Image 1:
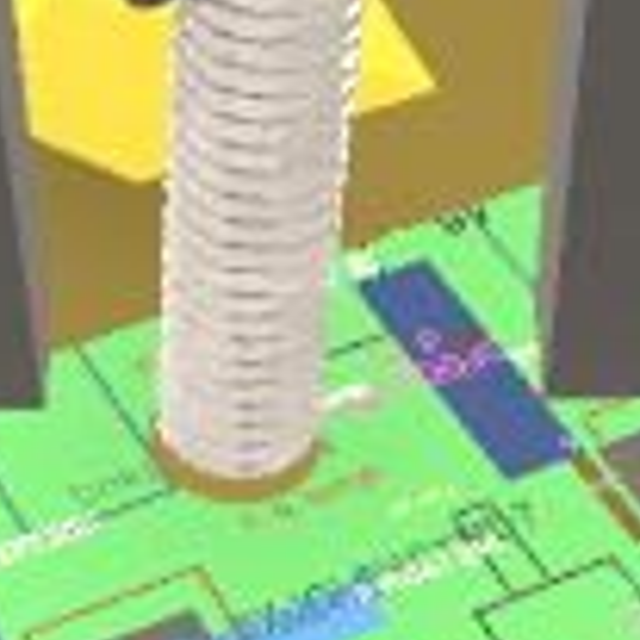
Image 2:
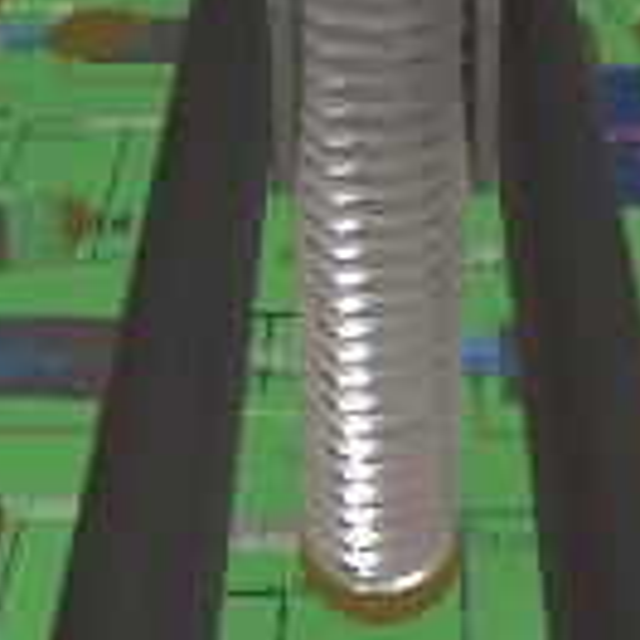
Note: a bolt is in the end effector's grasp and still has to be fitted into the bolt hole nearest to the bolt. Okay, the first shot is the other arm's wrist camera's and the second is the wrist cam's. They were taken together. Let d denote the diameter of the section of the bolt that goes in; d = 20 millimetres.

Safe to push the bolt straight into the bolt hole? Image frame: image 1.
Yes. It's lined up and straight, so slide it straight in.
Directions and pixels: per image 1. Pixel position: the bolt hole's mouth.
[235, 437]
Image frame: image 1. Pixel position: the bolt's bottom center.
[237, 420]
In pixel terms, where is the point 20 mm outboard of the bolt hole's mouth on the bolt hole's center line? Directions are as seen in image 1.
[244, 321]
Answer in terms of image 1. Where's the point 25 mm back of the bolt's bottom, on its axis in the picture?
[248, 271]
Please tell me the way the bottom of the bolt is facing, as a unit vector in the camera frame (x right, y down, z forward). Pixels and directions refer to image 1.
[-0.06, 0.67, 0.74]
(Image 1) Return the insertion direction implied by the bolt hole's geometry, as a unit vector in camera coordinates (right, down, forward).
[-0.06, 0.67, 0.74]
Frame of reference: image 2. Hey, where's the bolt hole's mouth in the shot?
[380, 541]
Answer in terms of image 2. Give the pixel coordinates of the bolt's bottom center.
[380, 522]
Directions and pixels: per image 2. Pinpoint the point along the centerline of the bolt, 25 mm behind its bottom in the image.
[380, 373]
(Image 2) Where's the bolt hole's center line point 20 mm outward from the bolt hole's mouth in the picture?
[379, 424]
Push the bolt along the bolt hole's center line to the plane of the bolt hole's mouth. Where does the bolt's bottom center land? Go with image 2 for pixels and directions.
[380, 540]
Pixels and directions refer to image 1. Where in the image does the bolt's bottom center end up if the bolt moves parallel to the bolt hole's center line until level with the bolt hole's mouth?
[235, 438]
